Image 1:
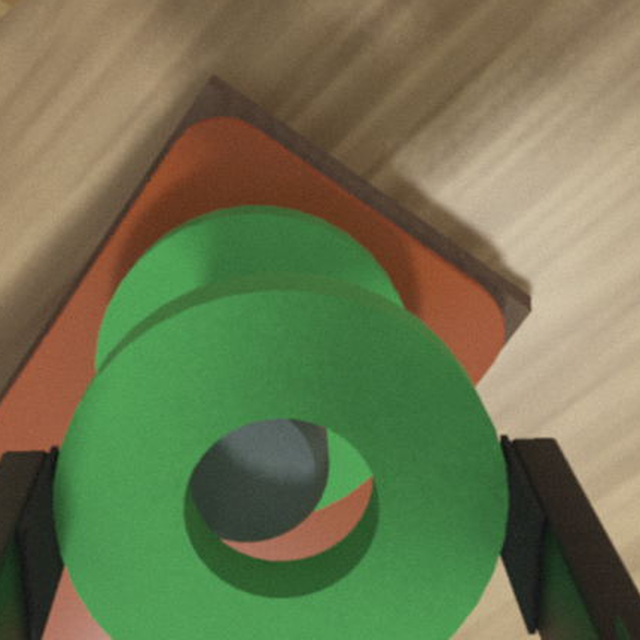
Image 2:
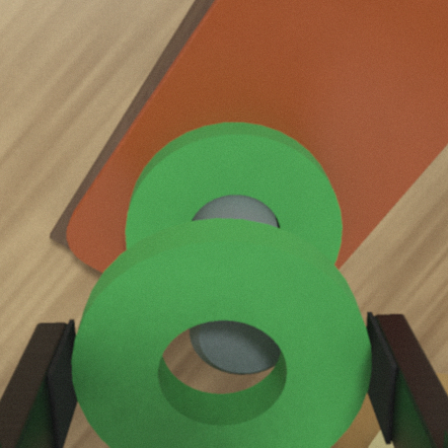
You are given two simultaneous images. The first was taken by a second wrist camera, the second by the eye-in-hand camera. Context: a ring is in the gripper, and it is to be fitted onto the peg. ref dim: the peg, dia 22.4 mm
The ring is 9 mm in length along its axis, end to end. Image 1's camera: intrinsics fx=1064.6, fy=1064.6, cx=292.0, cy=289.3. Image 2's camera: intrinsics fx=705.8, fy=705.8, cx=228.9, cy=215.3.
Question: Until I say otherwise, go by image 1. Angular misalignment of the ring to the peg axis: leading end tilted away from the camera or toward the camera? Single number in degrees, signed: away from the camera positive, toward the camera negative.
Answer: -1
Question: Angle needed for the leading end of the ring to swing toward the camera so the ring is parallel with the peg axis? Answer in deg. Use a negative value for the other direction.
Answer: -1
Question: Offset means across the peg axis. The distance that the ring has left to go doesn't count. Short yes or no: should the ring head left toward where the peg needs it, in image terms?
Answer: Yes
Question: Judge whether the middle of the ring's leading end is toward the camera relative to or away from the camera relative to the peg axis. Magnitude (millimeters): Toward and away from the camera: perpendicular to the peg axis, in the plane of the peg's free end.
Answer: toward, 1 mm
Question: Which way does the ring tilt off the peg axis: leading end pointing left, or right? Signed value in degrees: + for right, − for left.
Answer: -1
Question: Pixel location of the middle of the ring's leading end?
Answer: [281, 477]
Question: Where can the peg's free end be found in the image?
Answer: [244, 471]
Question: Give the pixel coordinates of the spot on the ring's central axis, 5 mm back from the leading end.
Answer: [281, 494]
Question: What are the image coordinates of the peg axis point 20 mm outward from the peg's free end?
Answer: [236, 541]
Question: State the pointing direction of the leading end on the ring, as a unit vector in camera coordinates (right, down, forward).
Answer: [-0.01, -0.25, 0.97]
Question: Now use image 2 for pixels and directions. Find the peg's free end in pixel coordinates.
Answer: [245, 336]
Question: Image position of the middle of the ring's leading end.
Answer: [221, 344]
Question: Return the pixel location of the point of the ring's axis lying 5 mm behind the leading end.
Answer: [222, 360]
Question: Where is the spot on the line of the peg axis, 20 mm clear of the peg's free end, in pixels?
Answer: [252, 403]
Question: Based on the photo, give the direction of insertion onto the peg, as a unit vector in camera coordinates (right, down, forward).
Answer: [-0.04, -0.43, 0.90]
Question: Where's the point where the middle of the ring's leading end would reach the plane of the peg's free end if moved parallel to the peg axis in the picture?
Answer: [221, 337]
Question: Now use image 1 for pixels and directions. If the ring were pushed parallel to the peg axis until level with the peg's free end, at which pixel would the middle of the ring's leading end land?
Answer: [281, 470]
